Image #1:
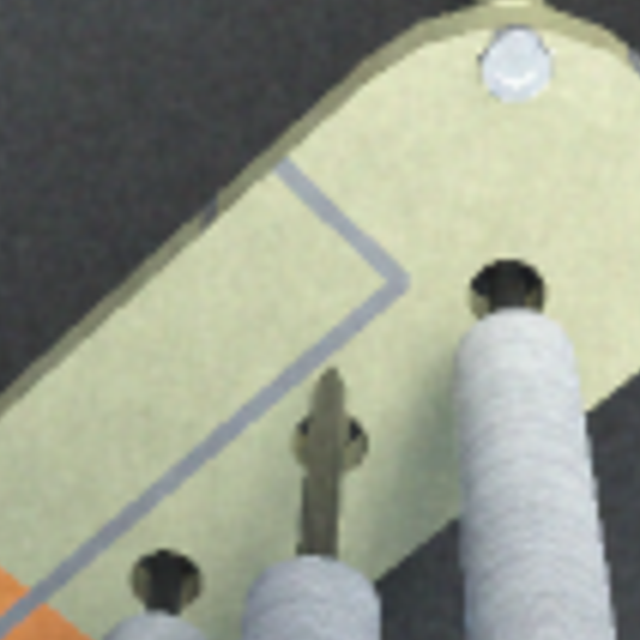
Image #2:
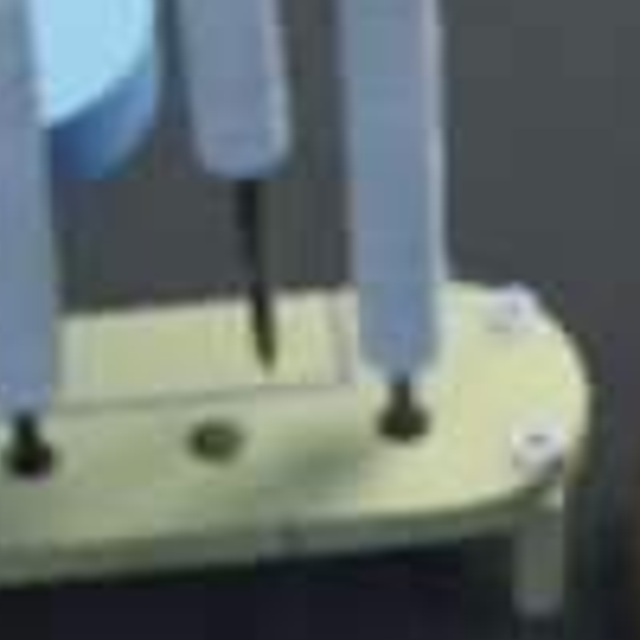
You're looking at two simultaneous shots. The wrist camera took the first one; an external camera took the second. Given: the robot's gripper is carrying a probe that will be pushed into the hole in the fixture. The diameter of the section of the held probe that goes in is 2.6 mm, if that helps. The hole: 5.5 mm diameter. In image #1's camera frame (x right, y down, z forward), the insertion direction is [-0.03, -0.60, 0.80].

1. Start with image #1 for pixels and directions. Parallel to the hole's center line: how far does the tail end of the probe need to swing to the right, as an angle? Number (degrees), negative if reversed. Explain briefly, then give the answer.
Tip at (332,365)
20 mm back along its center line: (319,526)
If it were straight, that would be at (327,518)
The difference has a component of 8.3 px to the left
At about 15.97 px/mm, that's 8.3 / 15.97 = 0.5 mm
Its tail end leans asin(0.5 / 20) = 1° that way, so its tip points to the right
Final answer: 1
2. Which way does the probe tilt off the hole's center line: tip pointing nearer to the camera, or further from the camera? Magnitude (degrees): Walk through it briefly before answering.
Tip at (332,365)
20 mm back along its center line: (319,526)
If it were straight, that would be at (327,518)
The difference has a component of 8.4 px further from the camera
At about 13.57 px/mm, that's 8.4 / 13.57 = 0.6 mm
Its tail end leans asin(0.6 / 20) = 2° that way, so its tip points nearer to the camera
Final answer: 2° nearer
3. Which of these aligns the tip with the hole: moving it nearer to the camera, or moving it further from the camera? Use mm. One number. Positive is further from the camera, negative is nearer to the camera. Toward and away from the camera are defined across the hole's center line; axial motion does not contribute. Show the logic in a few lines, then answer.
Image #1: tip at (332,365), hole at (330,443)
Image #2: tip at (269,375), hole at (216,441)
Let g be the gap along the axis, d the offset away from image #1's camera, and s the offset to the right in image #1
s ≈ 0.0 mm
In image #1 it looks -5.4 mm out along the axis: 0.5 g + 0.87 d = -5.4
In image #2 it looks 5.7 mm out along the axis: 0.69 g - 0.52 d - 0.5 s = 5.7
Solving: g = 2.5 mm, d = -7.6 mm
Final answer: 7.6
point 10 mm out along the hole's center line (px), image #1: (327,517)
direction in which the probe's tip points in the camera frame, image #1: [0.00, -0.62, 0.78]
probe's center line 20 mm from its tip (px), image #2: (251,219)
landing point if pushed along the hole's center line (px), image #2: (270,394)
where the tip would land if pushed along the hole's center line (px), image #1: (332,349)
